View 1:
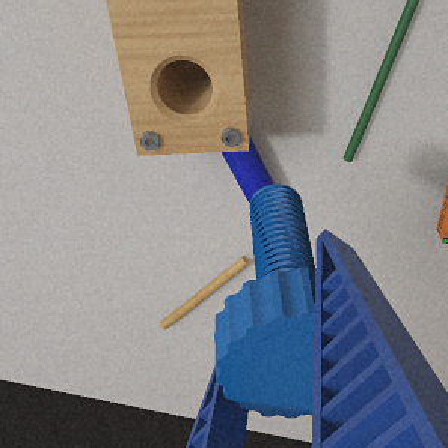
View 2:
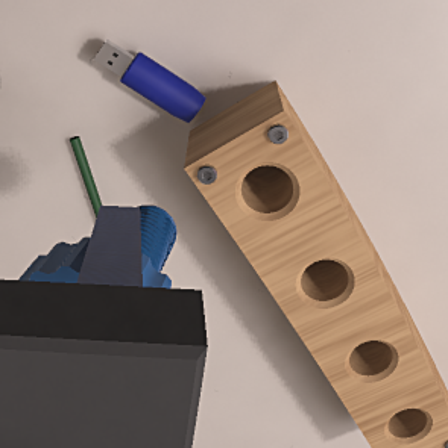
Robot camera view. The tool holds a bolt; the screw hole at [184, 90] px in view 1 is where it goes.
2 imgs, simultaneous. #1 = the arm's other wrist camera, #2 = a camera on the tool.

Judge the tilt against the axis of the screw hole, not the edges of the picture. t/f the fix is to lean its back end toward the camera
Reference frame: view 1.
true

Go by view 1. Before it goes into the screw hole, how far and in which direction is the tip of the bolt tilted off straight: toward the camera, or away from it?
6° toward the camera

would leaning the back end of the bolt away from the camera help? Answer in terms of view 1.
no

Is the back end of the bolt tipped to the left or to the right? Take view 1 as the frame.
right

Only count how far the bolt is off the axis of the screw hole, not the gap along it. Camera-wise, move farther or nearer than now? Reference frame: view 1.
Nearer

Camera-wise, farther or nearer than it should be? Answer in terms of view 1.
Farther

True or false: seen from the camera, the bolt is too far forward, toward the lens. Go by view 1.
False

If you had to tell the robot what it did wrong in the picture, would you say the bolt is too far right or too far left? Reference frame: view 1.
I'd say it's too far right.

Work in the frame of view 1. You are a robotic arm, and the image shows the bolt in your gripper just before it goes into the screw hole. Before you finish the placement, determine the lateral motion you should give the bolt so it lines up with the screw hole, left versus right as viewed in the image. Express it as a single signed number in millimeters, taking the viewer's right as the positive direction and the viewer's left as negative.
-30.8 mm
